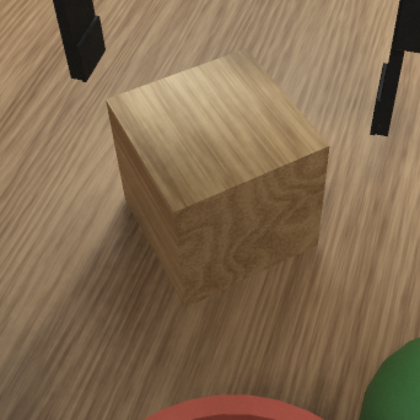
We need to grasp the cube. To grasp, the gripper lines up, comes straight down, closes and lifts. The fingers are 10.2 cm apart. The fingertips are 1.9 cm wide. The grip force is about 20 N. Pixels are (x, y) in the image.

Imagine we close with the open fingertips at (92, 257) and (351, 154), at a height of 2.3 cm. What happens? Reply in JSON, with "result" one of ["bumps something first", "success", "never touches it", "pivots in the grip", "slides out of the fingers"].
{"result": "success"}
